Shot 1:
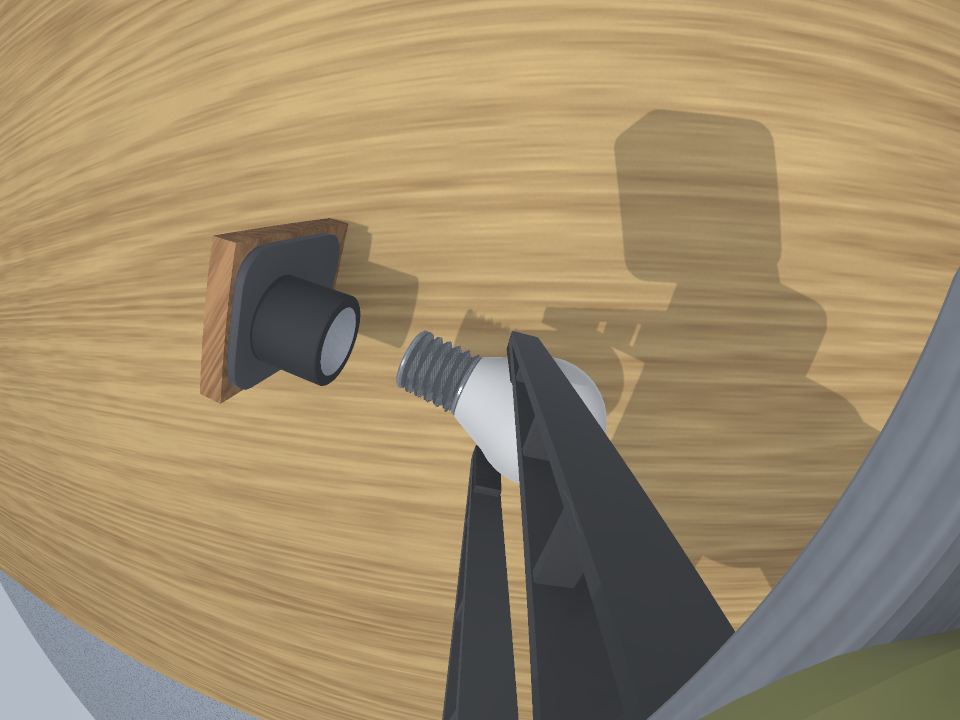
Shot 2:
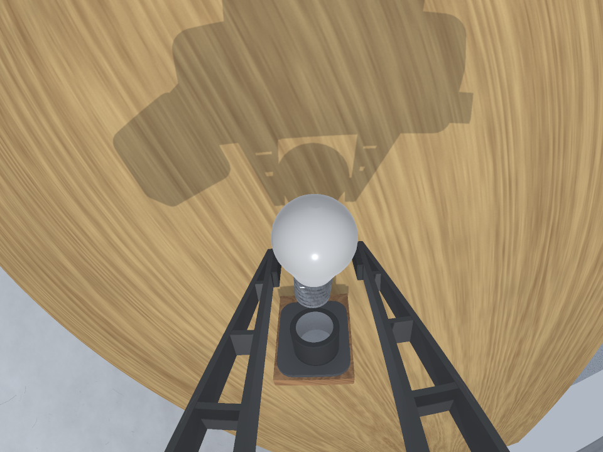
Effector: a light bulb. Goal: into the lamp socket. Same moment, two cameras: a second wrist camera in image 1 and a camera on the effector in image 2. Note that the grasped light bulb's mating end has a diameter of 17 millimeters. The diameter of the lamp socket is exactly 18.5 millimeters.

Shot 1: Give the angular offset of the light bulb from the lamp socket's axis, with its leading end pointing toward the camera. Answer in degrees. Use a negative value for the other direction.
-2.3
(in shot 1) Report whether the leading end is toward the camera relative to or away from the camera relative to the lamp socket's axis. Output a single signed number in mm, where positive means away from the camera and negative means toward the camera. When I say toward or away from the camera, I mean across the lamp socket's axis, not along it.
6
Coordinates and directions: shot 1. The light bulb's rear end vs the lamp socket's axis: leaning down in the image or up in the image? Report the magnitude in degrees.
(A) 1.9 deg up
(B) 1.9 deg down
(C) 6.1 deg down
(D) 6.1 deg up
C
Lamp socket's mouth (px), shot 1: (338, 341)
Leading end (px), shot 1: (411, 358)
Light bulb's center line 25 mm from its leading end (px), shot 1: (498, 401)
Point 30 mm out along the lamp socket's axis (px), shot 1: (447, 382)
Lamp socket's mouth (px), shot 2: (314, 326)
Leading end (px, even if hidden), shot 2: (312, 293)
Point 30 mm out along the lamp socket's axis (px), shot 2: (310, 287)
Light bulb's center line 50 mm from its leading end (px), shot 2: (315, 210)
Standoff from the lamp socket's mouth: 18 mm
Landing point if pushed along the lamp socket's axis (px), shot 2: (314, 316)
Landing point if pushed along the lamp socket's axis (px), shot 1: (349, 335)
